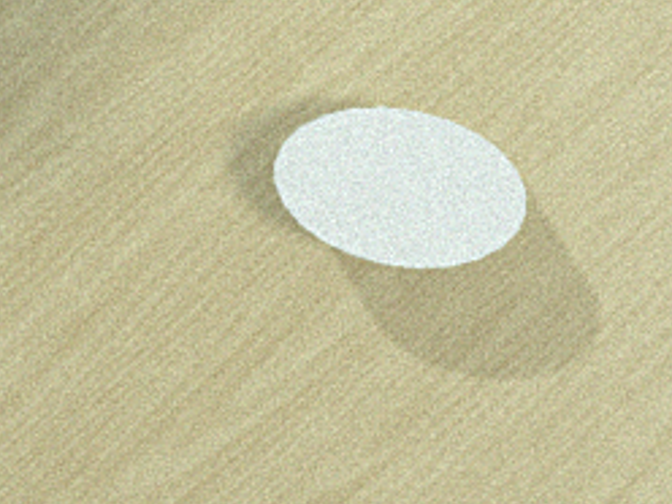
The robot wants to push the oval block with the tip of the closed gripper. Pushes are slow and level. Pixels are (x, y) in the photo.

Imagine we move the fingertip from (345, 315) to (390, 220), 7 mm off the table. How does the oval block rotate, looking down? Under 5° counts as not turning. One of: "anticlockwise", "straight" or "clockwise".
straight
